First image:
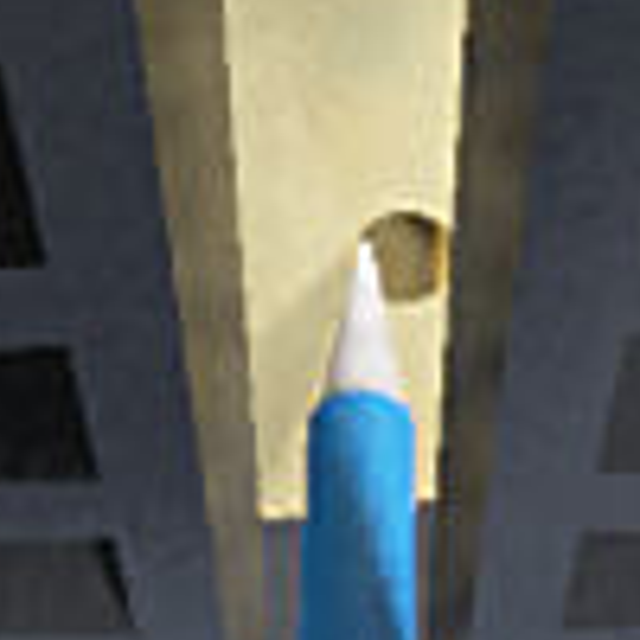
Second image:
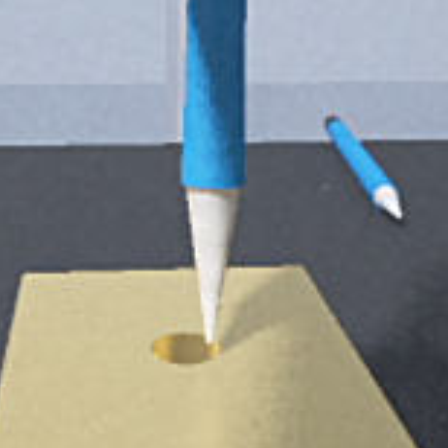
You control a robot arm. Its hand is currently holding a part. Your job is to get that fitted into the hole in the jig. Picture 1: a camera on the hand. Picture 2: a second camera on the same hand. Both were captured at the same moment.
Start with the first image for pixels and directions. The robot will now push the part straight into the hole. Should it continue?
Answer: No. Tilt the part's back end 8 deg to the near side, pivoting on its leading end. Shift the part 0.0035 m right and 0.0029 m to the far side. Then guide it straight in.
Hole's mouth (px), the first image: (403, 258)
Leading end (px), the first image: (364, 247)
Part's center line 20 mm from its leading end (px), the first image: (360, 426)
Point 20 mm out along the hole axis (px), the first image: (406, 408)
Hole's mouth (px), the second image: (185, 347)
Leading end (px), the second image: (210, 340)
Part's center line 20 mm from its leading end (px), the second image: (213, 184)
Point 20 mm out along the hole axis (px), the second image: (186, 198)
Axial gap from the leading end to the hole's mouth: 0.0023 m
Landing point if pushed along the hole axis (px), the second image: (210, 358)
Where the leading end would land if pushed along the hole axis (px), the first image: (364, 231)
